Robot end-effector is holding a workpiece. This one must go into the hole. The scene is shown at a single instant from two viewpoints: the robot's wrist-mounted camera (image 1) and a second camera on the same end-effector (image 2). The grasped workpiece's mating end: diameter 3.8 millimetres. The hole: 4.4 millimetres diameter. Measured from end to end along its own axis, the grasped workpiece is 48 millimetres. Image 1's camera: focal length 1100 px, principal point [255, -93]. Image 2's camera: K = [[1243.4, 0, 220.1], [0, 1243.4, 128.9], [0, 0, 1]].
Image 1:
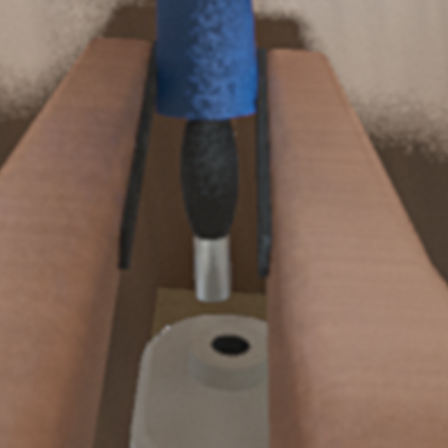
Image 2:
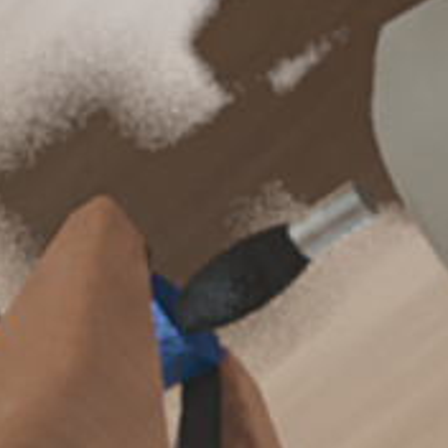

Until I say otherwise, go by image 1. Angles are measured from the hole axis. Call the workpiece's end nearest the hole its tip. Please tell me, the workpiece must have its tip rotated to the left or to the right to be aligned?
To the left.
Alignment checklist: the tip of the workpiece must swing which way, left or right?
left
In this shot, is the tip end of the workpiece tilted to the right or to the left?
It's tilted to the right.
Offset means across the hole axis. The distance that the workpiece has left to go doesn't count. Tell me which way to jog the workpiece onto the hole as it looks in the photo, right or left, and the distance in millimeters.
Right, 2.3 millimeters
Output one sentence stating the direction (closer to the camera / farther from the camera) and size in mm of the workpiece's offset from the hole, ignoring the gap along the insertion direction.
The workpiece is 1.4 mm farther from the camera.
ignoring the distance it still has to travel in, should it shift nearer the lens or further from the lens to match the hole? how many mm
nearer the lens, 1.4 mm
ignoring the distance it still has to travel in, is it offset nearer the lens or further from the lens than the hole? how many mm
further from the lens, 1.4 mm
